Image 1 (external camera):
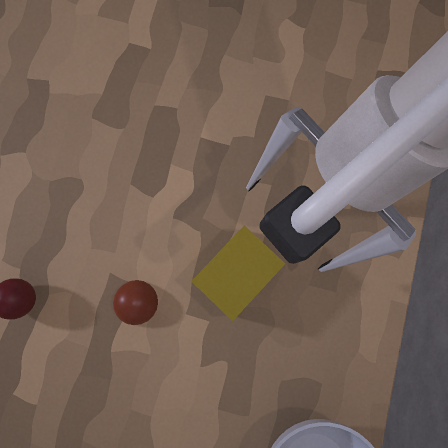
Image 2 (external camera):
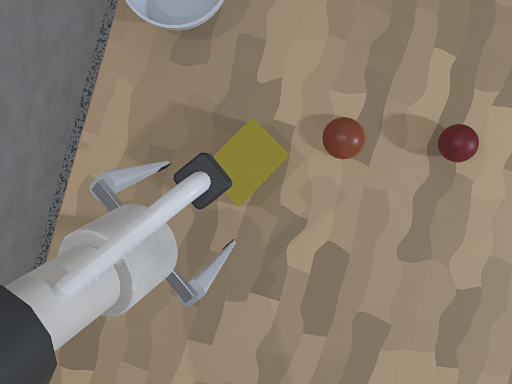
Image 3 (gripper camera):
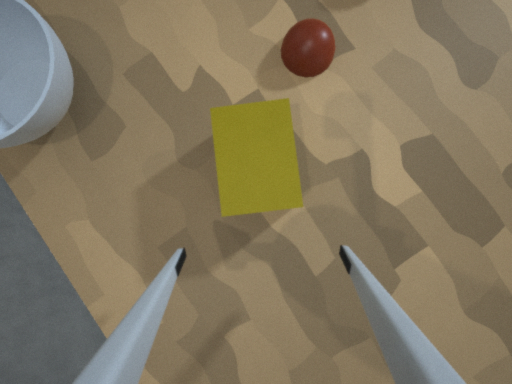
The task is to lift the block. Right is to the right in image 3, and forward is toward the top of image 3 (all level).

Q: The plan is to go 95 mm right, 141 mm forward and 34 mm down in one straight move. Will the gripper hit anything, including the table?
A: Yes
